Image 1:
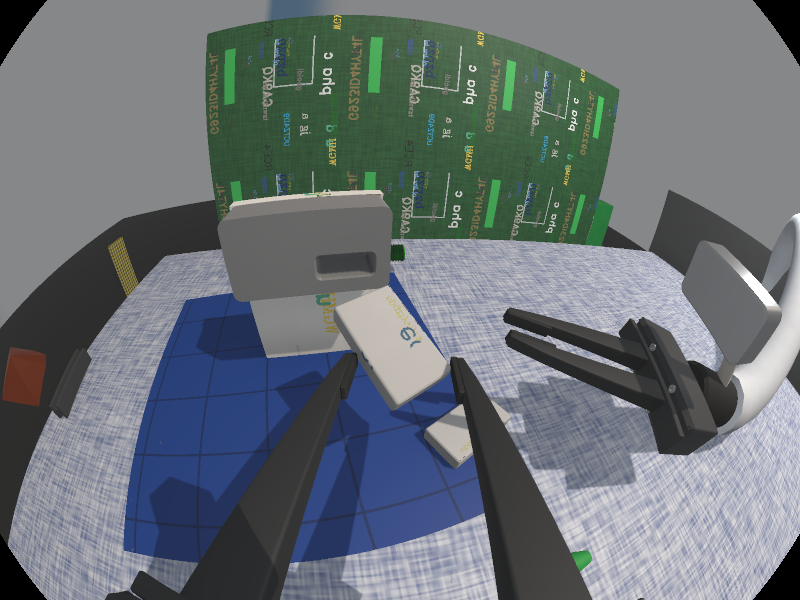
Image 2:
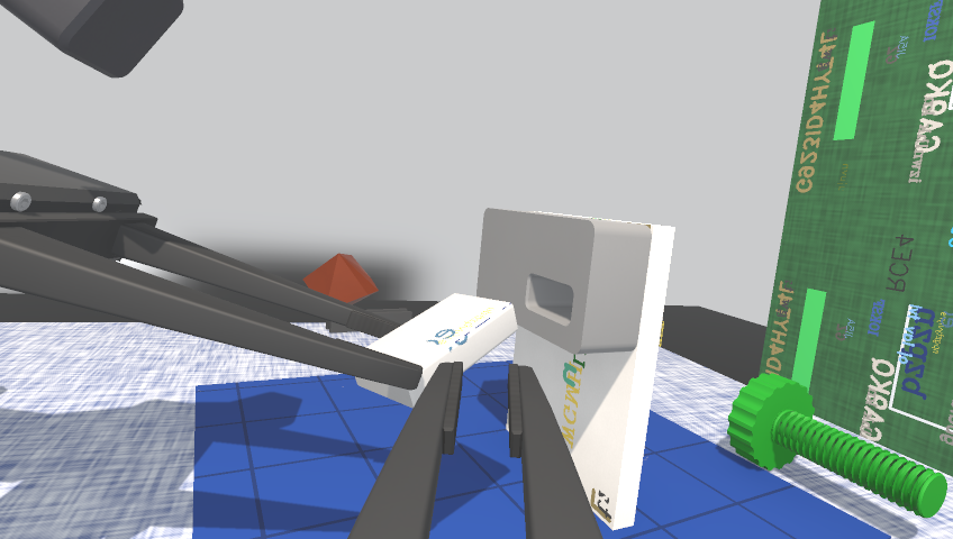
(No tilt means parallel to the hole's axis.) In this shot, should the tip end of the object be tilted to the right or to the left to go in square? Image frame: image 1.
It should be tilted to the right.
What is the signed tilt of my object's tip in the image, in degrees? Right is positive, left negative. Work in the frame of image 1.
-19°
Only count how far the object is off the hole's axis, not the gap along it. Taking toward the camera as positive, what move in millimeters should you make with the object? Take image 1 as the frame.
4 mm
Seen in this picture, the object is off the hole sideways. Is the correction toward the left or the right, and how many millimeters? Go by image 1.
Toward the left, 4 mm
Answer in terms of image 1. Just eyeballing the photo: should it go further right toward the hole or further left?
It should go further left.
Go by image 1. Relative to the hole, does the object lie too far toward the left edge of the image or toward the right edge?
It lies too far toward the right edge.
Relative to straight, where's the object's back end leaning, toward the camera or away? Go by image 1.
It's leaning away from the camera.
